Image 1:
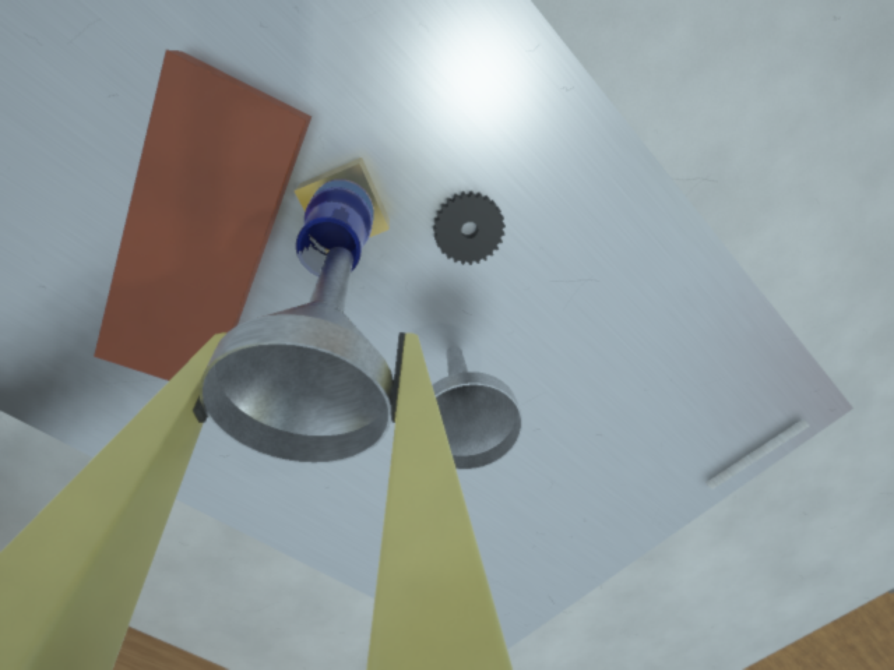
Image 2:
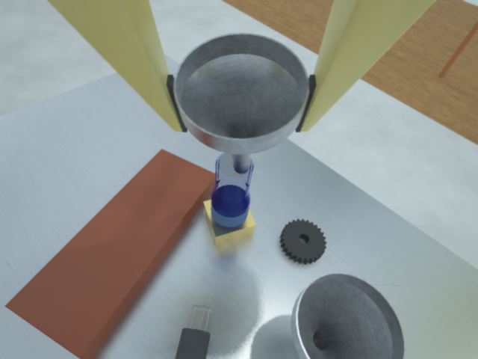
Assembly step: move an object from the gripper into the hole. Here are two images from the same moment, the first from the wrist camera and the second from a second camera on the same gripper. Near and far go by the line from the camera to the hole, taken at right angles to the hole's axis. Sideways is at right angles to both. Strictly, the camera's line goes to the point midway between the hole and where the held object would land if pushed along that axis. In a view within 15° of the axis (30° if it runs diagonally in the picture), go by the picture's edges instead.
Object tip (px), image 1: [340, 258]
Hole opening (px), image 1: [328, 249]
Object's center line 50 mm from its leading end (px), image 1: [314, 350]
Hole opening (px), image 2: [234, 164]
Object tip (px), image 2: [241, 166]
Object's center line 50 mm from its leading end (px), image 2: [241, 118]
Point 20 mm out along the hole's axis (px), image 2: [237, 141]
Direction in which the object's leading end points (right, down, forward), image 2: [0.00, 0.37, 0.93]
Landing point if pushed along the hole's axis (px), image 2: [241, 168]
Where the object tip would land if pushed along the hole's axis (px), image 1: [340, 256]
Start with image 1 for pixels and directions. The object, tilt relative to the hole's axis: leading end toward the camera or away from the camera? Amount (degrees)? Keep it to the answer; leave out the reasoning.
Toward, 15.8°
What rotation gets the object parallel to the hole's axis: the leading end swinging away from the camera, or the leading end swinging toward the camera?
Away
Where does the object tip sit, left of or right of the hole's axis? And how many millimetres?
Right, 5 mm
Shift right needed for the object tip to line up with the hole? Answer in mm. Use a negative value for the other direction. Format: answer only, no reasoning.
-5
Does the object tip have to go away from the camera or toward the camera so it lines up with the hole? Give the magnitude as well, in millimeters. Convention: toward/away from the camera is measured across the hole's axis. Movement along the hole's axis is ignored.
Toward, 1 mm
